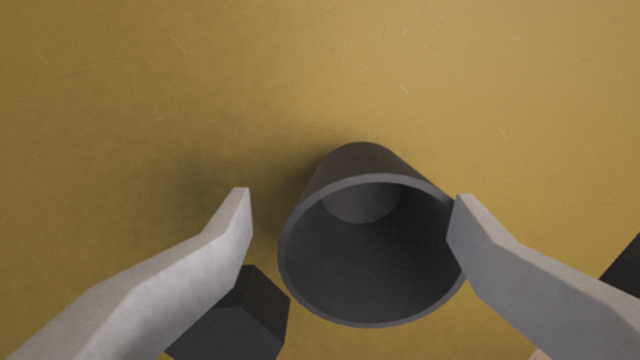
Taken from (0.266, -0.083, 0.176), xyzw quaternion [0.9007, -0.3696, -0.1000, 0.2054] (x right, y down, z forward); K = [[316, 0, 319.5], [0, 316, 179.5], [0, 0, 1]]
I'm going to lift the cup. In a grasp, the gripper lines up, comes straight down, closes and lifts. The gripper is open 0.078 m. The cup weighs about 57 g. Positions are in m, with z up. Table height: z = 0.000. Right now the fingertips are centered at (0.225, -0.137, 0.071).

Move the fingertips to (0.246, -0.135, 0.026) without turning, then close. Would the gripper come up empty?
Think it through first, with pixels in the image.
Open fingertips: (294, 137) and (452, 141)
Their height above the table: 0.026 m
Way in: clear.
The fingers overlap it by 0.044 m from their tips.
They meet a corner or a slope.
That's too steep for friction to hold.
Answer: Yes

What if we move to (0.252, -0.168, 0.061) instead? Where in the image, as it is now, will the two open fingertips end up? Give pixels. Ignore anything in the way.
(353, 206) and (539, 211)

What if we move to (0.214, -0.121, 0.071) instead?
(201, 204) and (402, 209)

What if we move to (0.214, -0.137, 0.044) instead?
(248, 195) and (411, 200)

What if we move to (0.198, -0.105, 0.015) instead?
(198, 151) and (339, 155)
